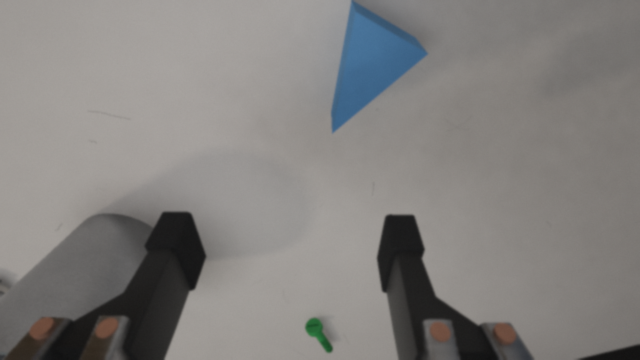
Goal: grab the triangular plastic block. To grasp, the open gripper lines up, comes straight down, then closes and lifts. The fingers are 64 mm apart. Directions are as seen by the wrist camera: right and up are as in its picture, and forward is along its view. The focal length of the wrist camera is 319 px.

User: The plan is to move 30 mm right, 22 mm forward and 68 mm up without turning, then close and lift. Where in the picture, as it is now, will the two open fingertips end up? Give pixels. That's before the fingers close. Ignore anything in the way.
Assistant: (289, 65) and (440, 67)

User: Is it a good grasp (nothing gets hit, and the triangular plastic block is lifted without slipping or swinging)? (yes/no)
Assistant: yes
